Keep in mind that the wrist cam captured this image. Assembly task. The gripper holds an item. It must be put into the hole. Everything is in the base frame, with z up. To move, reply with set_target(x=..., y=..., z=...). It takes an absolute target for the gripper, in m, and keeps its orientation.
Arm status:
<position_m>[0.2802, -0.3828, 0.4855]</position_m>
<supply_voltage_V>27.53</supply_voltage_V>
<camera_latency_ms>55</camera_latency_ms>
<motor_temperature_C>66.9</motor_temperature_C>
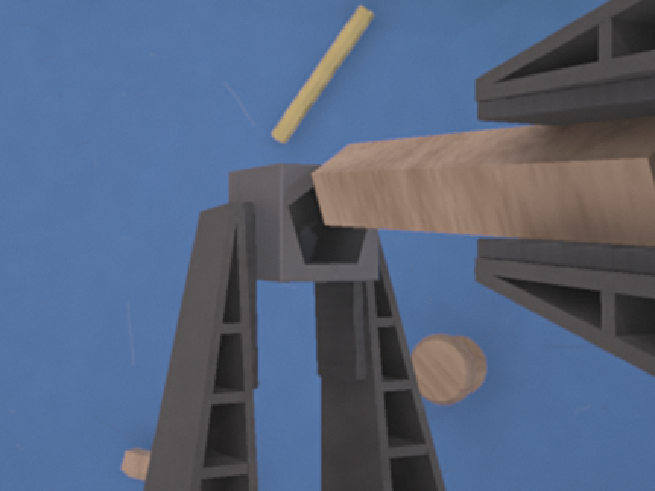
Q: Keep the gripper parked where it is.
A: set_target(x=0.2802, y=-0.3828, z=0.4855)
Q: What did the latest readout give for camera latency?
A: 55 ms
